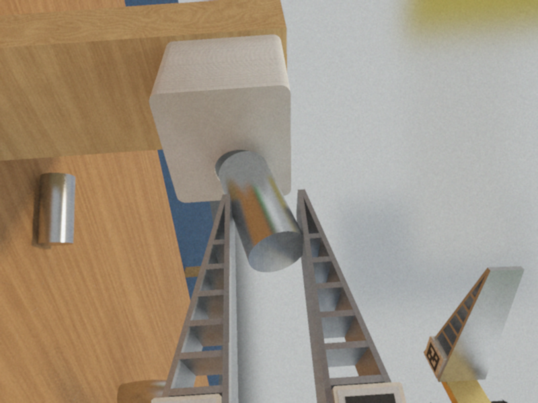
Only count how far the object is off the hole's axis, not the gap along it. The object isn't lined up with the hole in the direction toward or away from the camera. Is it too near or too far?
Too near
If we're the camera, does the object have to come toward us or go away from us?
away from us
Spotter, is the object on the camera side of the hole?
Yes
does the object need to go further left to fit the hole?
yes
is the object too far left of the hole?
no
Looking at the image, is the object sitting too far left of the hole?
No
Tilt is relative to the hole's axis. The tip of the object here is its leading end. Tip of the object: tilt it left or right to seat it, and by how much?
Right by 15°
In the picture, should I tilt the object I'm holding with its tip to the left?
No
